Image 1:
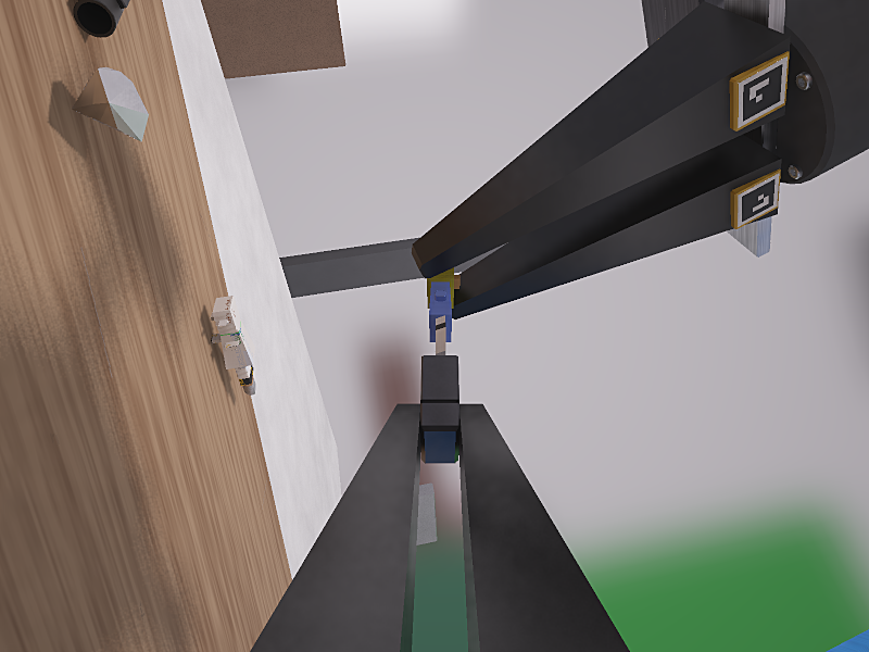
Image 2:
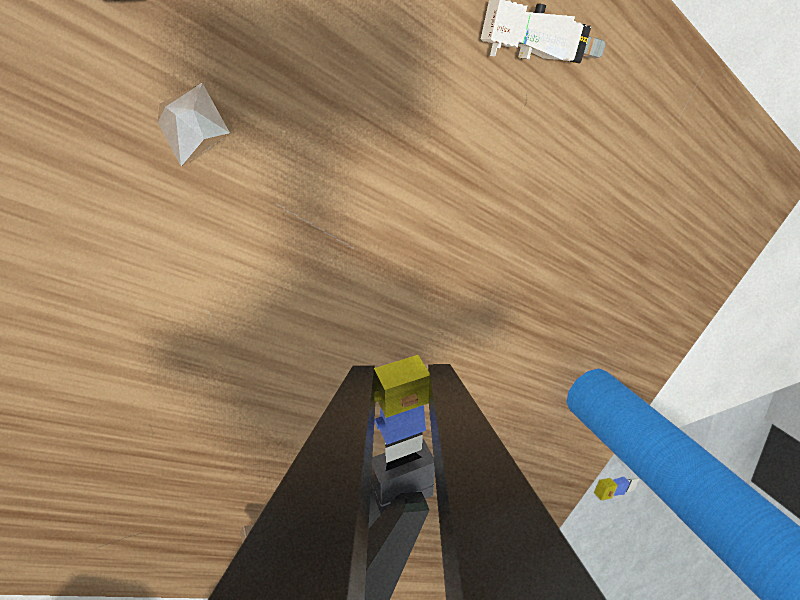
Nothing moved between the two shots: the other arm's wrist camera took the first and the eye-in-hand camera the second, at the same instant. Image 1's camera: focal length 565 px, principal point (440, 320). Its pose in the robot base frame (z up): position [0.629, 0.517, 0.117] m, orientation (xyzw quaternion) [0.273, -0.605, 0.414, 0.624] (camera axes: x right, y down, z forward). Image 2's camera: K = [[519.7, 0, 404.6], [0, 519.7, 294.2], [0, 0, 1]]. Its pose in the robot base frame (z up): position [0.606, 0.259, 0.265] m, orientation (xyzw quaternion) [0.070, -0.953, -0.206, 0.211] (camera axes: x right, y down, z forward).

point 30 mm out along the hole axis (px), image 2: (401, 407)
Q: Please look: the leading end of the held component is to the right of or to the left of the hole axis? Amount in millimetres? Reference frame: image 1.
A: 0 mm
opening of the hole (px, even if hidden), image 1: (440, 376)
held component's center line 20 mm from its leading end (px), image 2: (402, 417)
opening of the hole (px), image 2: (402, 460)
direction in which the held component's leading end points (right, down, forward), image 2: [0.00, 0.77, 0.63]
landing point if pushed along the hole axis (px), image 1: (440, 376)
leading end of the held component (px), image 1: (440, 363)
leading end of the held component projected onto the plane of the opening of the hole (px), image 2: (402, 460)
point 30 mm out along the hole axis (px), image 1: (440, 302)
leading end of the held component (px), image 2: (402, 452)
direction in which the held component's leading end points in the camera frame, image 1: [0.00, 0.77, -0.64]
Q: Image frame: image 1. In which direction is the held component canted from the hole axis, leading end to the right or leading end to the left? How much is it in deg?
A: 0°
